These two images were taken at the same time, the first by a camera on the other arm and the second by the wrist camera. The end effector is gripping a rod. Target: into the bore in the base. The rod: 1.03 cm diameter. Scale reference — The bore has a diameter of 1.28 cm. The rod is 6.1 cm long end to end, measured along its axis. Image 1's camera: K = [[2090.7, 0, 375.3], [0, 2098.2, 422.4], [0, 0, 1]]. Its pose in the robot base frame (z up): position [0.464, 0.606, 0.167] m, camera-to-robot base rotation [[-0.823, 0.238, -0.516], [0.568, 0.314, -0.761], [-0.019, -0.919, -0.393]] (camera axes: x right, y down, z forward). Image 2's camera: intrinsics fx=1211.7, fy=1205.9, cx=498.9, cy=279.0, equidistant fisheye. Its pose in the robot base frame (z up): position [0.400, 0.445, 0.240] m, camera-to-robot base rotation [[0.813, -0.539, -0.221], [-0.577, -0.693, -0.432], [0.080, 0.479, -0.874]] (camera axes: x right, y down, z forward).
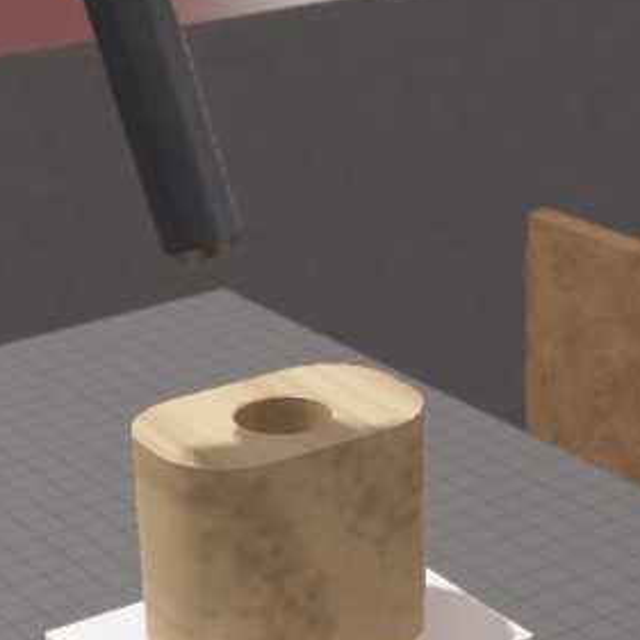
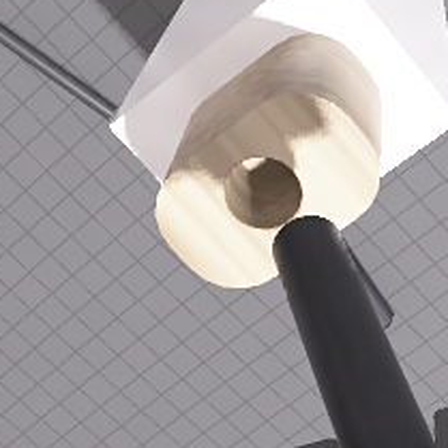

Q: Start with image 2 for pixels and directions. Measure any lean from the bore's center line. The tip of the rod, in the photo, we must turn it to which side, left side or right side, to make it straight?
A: right
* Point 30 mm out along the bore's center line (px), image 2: (242, 283)
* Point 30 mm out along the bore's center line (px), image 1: (274, 188)
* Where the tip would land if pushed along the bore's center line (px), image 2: (313, 176)
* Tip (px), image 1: (206, 253)
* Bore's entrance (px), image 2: (262, 194)

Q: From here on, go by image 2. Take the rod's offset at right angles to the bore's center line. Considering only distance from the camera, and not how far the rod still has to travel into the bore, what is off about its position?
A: It is too close to the camera

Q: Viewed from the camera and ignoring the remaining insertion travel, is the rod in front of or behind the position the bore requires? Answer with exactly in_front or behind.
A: in_front

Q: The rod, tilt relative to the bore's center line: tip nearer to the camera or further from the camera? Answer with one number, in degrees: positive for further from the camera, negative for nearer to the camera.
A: -2

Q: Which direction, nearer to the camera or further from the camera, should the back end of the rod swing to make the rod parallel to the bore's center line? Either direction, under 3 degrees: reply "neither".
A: neither
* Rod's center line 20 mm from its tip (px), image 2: (335, 318)
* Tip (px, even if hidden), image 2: (304, 240)
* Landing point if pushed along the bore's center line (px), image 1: (215, 423)
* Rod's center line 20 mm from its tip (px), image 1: (158, 97)
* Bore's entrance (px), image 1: (283, 413)

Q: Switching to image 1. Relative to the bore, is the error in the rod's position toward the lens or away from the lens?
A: Toward the lens

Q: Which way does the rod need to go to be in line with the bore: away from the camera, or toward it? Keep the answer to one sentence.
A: It needs to go away from the camera.
